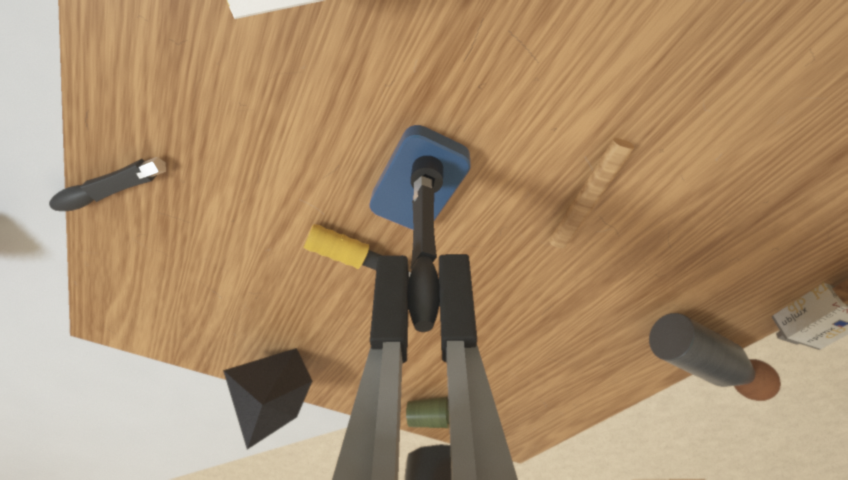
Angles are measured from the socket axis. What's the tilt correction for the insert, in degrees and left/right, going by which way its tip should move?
3.4° right
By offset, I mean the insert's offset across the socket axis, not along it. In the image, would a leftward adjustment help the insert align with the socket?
No
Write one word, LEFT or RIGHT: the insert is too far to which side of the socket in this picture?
LEFT
